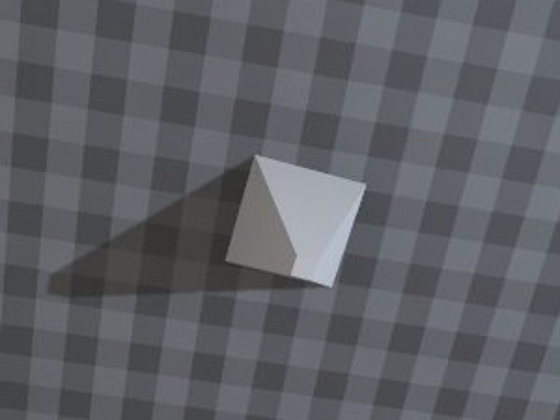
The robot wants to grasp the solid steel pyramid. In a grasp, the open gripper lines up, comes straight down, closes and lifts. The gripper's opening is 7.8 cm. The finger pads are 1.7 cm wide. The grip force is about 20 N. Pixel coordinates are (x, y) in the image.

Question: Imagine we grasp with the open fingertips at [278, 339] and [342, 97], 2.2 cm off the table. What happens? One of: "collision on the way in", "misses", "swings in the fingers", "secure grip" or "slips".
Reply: secure grip
